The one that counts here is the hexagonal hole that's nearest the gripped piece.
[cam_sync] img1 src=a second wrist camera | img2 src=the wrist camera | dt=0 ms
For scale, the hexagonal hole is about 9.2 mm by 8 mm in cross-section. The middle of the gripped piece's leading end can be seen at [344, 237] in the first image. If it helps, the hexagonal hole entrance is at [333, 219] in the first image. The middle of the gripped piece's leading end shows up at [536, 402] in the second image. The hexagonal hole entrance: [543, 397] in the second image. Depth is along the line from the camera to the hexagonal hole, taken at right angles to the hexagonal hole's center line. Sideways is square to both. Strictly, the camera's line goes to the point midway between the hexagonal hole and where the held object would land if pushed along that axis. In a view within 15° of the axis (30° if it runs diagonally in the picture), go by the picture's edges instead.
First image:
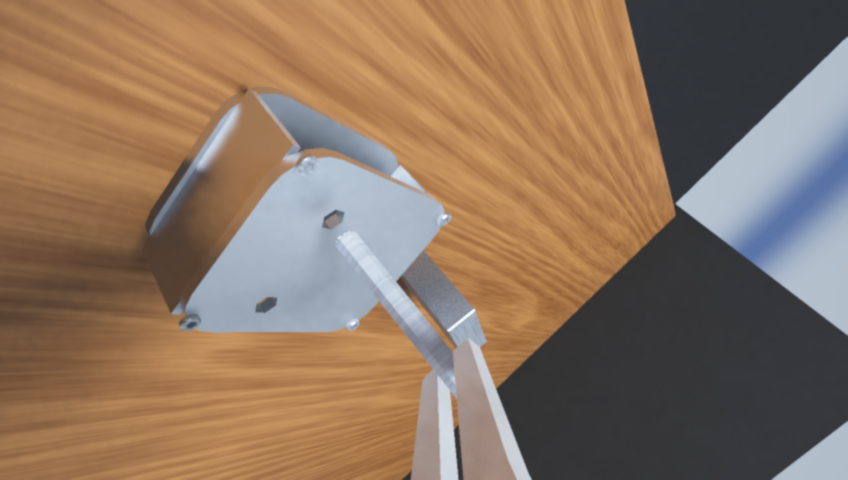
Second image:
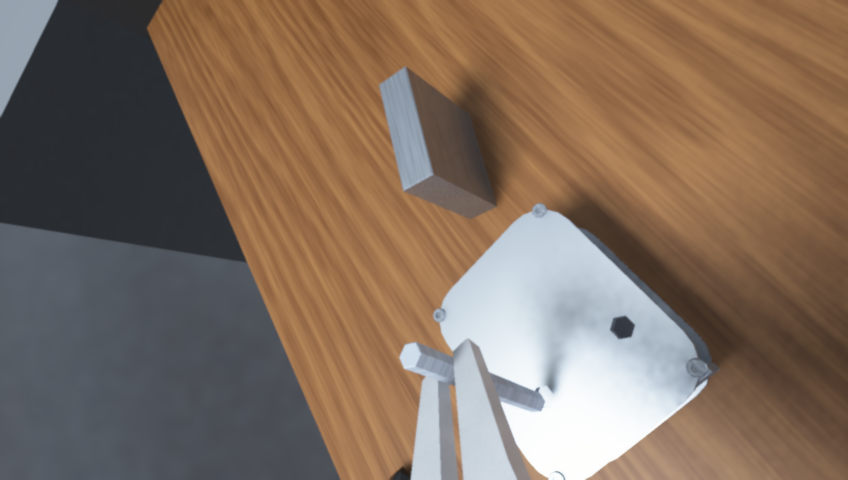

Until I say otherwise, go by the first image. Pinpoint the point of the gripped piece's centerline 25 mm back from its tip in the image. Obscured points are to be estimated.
[391, 295]
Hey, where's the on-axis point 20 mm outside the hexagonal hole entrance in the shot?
[363, 259]
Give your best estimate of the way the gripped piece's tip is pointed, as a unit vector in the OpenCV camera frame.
[-0.63, -0.74, 0.23]
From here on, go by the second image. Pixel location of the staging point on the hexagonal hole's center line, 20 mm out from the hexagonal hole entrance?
[522, 401]
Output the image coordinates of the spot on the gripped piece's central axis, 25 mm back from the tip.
[501, 389]
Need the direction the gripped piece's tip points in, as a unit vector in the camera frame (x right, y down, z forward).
[0.63, 0.40, 0.67]
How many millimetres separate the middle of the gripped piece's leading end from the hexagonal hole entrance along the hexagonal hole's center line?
9.5 mm
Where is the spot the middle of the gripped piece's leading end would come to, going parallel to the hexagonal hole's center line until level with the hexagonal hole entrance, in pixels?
[545, 400]
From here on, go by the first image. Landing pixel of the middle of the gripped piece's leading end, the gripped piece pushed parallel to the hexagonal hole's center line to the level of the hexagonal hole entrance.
[330, 218]
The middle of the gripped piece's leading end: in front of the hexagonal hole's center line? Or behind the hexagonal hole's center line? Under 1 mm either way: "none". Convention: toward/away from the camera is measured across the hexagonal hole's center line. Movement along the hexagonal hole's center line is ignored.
In front
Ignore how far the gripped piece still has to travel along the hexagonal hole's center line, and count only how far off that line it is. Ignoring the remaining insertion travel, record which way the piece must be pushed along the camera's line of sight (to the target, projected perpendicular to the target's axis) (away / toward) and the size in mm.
Away, 1.5 mm
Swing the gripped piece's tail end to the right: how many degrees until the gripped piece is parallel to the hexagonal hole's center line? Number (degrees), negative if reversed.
-1
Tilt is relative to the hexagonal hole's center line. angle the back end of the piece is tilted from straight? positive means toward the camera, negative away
-15°
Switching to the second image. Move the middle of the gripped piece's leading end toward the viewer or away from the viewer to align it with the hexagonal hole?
Away
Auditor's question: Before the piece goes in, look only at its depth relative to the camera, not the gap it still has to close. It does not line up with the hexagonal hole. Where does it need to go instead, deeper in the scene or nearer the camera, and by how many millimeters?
Deeper in the scene, 0.7 mm
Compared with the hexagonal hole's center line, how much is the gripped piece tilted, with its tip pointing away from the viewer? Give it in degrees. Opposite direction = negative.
-2
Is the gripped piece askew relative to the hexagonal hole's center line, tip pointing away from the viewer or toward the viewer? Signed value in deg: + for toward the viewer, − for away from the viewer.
2
